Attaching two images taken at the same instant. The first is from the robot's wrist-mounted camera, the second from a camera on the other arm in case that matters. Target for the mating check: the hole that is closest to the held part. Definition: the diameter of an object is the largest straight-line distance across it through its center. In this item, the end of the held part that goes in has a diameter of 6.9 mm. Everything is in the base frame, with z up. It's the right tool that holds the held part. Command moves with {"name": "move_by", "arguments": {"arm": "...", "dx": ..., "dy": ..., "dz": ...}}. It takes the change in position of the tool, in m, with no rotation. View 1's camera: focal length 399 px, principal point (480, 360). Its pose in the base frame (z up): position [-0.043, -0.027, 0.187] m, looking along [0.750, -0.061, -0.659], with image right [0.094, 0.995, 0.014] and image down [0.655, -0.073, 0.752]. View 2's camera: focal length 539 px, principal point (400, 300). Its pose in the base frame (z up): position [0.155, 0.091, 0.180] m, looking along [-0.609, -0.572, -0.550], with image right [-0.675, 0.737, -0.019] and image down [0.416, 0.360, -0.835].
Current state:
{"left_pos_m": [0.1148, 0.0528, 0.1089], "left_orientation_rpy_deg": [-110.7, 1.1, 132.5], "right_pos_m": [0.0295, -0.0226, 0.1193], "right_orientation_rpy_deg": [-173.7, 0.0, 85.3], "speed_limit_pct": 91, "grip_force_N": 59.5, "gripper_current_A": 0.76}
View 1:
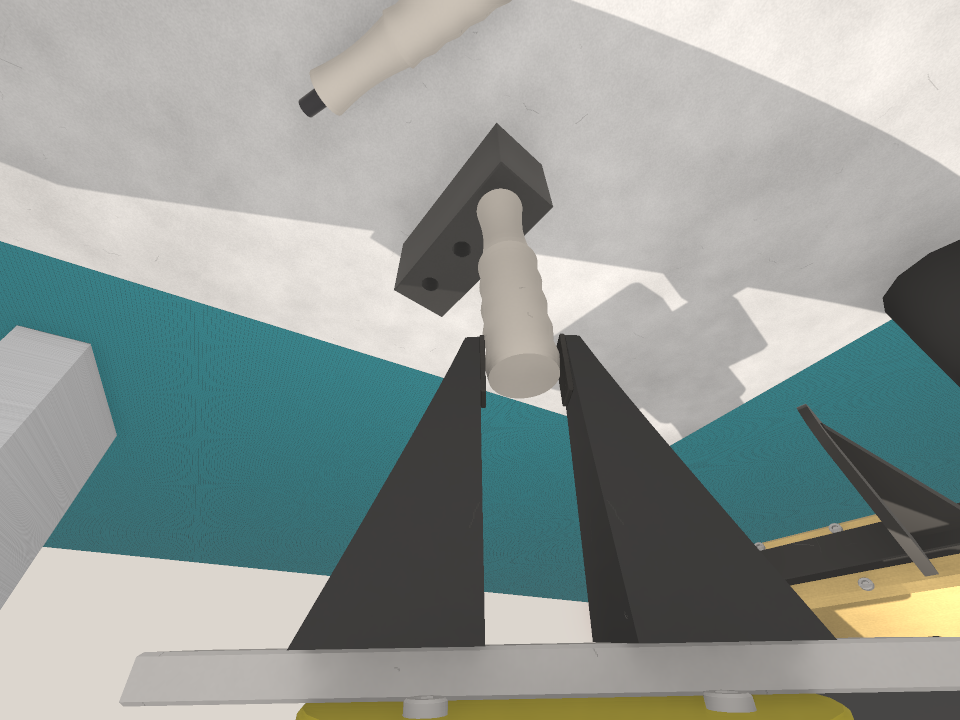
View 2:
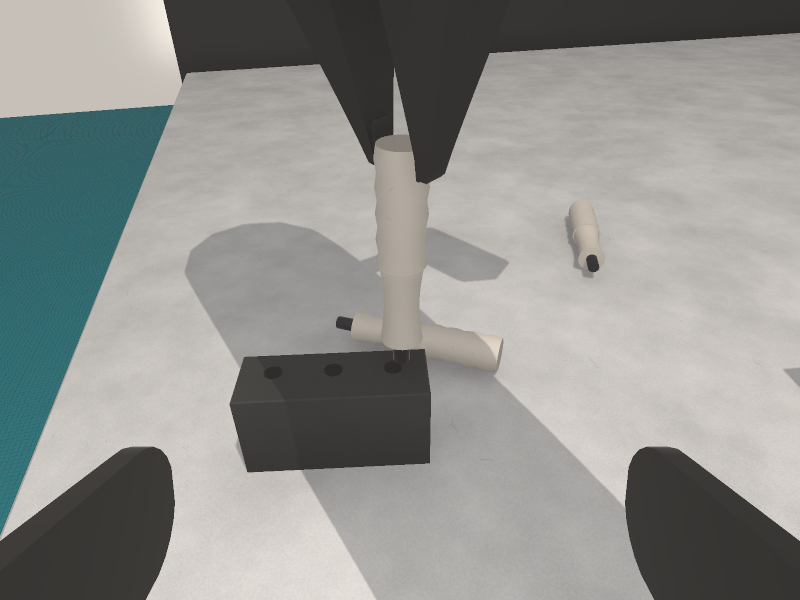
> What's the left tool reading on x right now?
0.1148
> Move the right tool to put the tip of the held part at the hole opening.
{"name": "move_by", "arguments": {"arm": "right", "dx": 0.0054, "dy": 0.0004, "dz": -0.0008}}
